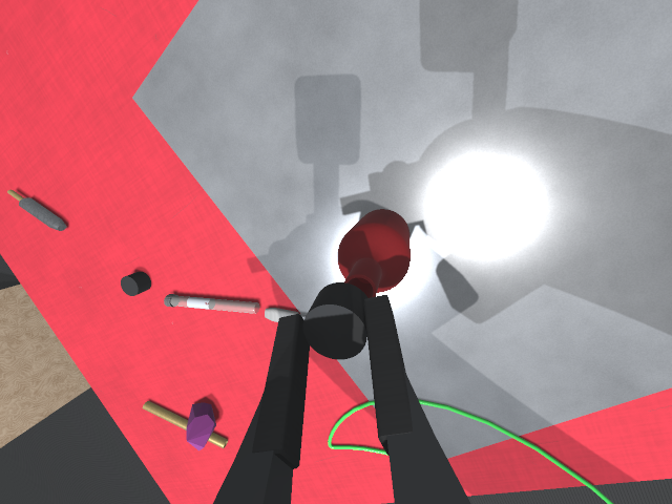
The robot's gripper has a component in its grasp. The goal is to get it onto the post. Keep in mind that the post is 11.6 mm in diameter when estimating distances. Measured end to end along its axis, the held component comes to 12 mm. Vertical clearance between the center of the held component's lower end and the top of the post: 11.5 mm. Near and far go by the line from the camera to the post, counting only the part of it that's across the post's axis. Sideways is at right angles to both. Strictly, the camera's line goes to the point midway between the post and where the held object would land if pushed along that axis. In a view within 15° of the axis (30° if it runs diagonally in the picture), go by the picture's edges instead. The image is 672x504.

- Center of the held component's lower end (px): x=343, y=307
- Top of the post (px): x=359, y=290
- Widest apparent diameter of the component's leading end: 57 px
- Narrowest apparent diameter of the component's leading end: 48 px
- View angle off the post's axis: 25.2°
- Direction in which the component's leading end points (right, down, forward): [0.21, -0.35, 0.91]
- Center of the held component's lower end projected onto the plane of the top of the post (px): x=350, y=292
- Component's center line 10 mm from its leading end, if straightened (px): x=334, y=324
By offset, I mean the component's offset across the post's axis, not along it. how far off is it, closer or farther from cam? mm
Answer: farther, 1.7 mm
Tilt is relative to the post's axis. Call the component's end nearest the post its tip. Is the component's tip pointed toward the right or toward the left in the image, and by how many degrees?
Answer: Toward the left, 3.5°
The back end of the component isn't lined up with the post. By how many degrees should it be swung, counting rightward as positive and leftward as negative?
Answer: -3.5°
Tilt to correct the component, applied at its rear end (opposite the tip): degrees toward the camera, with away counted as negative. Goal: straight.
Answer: 4.3°
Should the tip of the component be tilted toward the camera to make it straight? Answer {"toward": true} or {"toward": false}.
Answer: {"toward": false}
